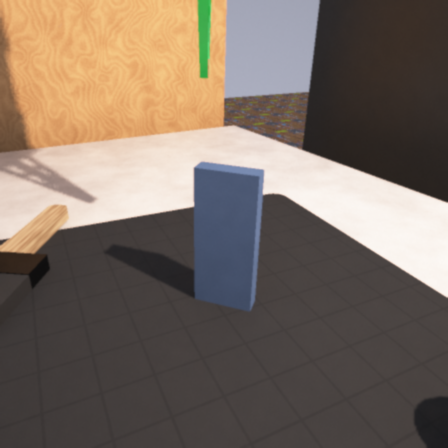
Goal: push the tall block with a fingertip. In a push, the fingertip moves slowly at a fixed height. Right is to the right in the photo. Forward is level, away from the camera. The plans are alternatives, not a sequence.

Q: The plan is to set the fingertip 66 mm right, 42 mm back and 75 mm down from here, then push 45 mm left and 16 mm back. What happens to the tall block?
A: It starts to tip over.

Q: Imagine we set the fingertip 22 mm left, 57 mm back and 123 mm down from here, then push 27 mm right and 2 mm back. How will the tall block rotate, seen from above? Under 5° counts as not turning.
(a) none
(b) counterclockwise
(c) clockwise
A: a
